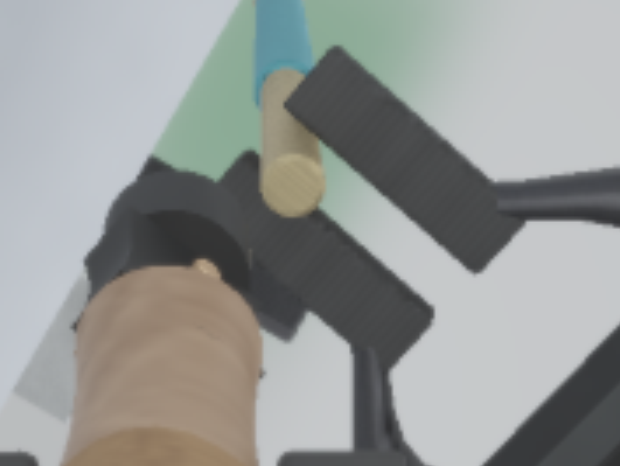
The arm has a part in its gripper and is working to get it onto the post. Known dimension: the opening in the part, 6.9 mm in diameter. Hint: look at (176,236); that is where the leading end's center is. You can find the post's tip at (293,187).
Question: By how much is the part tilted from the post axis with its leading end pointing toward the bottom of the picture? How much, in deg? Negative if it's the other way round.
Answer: -8
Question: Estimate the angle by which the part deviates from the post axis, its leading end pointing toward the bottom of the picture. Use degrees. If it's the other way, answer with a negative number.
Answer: -8
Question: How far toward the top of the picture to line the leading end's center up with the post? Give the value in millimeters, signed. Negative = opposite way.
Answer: 0.3
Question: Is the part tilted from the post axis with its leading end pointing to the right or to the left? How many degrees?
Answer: 1° left
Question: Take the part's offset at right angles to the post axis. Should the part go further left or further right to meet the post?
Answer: right
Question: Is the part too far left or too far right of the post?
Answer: left
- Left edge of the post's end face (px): (267,187)
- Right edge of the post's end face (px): (319,187)
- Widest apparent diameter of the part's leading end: 145 px
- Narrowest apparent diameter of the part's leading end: 132 px
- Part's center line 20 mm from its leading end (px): (169,337)
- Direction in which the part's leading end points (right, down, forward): [-0.01, -0.50, 0.87]
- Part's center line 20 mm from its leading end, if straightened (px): (163,304)
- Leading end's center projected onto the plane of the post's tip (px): (185,189)
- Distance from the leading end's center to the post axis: 11.2 mm
